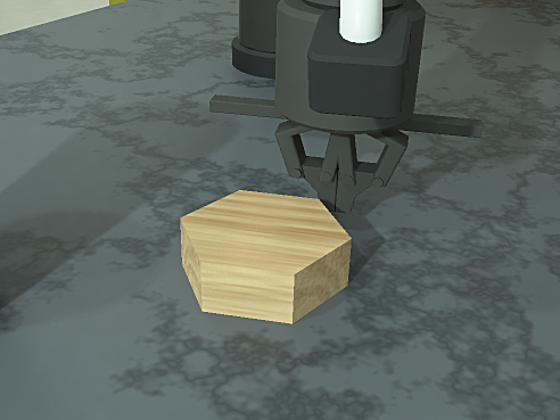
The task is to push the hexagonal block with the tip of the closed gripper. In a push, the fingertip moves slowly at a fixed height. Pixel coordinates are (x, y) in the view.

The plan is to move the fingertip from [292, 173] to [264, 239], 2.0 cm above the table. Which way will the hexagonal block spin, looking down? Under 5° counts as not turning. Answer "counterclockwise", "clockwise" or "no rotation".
no rotation
